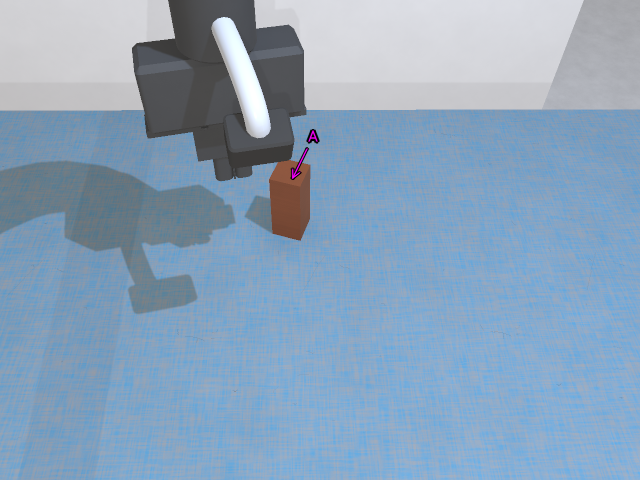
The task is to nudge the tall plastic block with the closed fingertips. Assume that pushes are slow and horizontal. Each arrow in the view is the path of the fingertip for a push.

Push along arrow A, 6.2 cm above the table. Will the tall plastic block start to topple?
Yes
